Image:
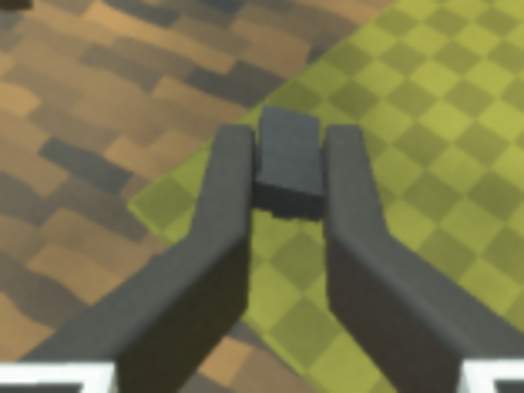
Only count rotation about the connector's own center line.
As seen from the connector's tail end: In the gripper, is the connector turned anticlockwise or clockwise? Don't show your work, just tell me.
clockwise
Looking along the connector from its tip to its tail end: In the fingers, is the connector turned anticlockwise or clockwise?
anticlockwise
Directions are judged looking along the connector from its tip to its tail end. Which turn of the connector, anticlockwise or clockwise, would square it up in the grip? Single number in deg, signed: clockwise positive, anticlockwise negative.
16
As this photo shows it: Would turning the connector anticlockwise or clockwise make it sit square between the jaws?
anticlockwise
